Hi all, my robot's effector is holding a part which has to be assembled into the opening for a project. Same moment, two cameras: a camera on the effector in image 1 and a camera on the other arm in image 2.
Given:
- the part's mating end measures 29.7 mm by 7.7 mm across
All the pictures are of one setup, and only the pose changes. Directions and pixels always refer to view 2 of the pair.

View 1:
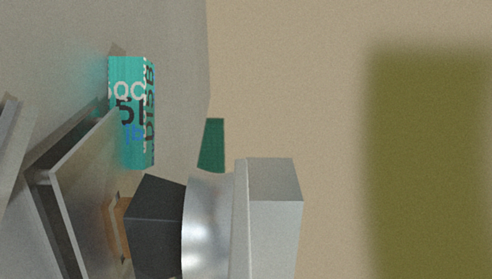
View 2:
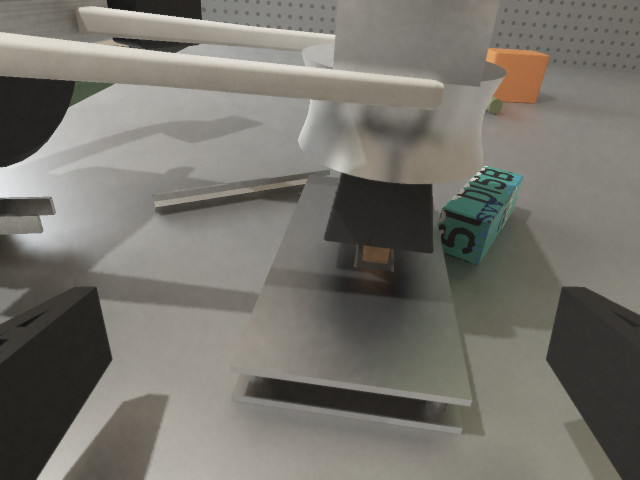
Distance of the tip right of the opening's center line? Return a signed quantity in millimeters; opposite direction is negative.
0.0

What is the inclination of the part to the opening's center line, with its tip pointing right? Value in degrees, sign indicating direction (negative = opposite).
0

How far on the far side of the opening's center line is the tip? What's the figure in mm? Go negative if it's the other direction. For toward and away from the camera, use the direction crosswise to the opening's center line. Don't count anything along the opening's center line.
0.0

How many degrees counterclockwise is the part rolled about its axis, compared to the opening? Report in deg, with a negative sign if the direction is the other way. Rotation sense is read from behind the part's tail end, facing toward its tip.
0
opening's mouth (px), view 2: (375, 240)
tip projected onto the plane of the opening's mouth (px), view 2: (375, 240)

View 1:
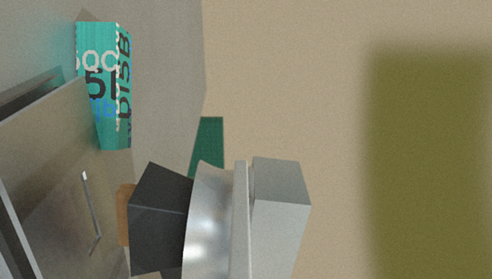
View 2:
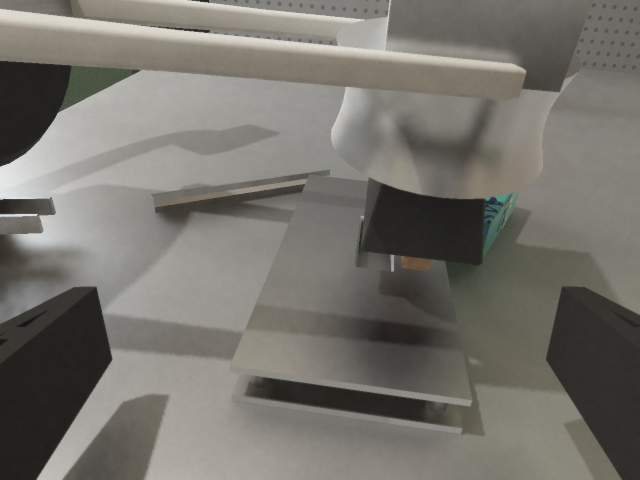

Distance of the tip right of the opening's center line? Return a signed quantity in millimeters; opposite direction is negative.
11.6

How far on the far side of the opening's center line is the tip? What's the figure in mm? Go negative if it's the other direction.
-8.3

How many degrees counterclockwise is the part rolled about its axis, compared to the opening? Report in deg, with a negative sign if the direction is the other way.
0
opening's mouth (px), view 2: (375, 240)
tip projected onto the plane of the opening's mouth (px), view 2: (409, 259)

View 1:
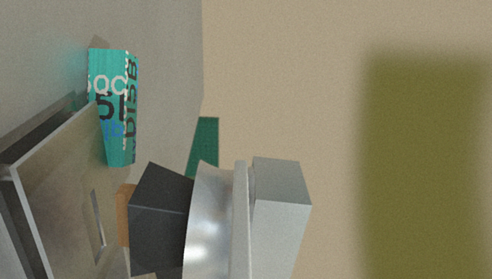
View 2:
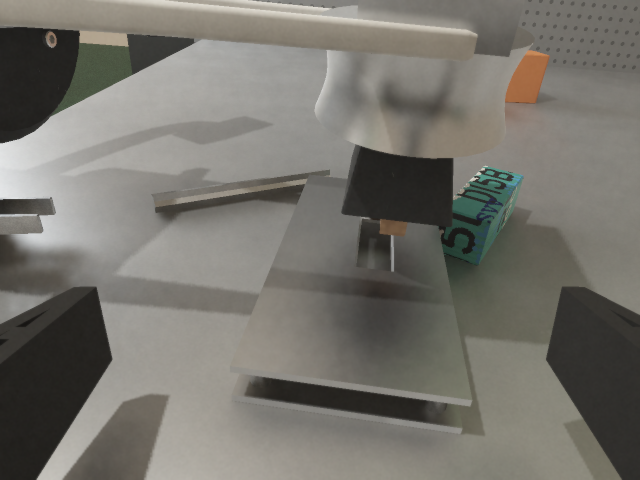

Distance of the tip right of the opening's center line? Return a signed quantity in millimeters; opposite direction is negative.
3.9

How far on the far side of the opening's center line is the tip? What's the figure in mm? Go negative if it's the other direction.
4.2

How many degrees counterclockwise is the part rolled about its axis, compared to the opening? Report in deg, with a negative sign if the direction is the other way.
0
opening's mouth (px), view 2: (375, 240)
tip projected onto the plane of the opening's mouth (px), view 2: (388, 236)

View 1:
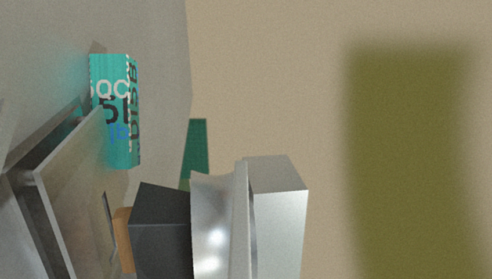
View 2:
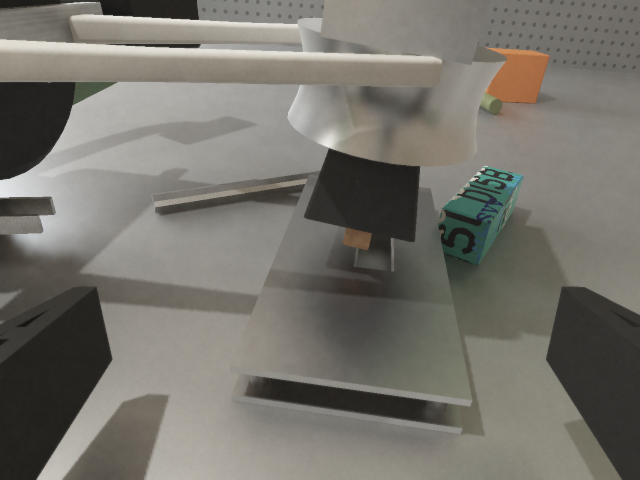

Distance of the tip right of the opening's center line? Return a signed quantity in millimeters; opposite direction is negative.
-5.3

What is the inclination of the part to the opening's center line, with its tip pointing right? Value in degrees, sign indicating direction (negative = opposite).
-4

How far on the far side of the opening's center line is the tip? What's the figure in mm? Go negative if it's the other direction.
-2.2

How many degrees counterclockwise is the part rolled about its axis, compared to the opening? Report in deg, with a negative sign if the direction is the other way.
-4
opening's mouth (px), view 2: (375, 240)
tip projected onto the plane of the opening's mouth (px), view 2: (359, 242)

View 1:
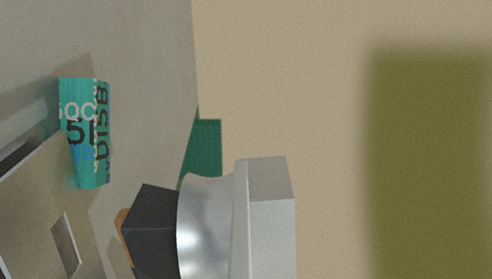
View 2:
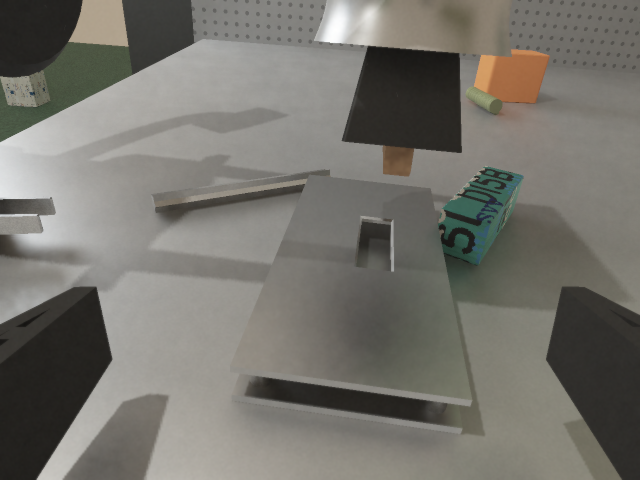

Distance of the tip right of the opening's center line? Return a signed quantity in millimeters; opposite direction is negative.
2.3

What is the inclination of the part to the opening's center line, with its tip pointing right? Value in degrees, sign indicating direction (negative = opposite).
1

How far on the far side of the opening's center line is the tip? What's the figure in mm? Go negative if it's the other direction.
3.4

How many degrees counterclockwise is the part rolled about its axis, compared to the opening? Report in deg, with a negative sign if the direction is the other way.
0
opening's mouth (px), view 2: (375, 240)
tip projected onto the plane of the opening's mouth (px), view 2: (383, 236)

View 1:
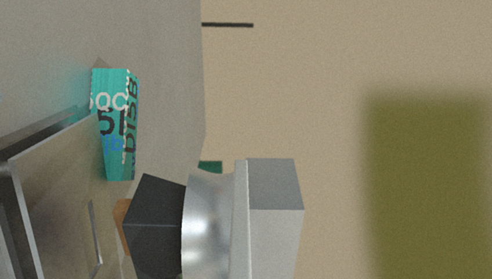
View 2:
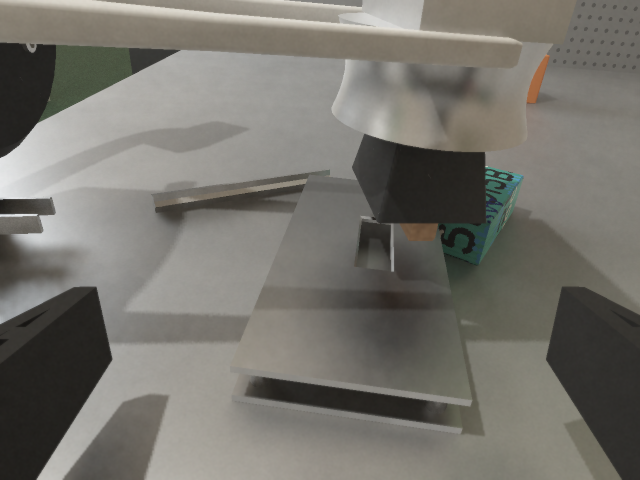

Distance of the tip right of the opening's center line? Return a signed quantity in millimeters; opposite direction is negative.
8.9

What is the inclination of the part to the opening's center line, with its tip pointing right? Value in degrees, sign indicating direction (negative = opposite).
0

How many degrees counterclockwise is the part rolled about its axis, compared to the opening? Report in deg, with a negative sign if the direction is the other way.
14
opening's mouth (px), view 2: (375, 240)
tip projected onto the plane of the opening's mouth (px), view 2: (402, 243)
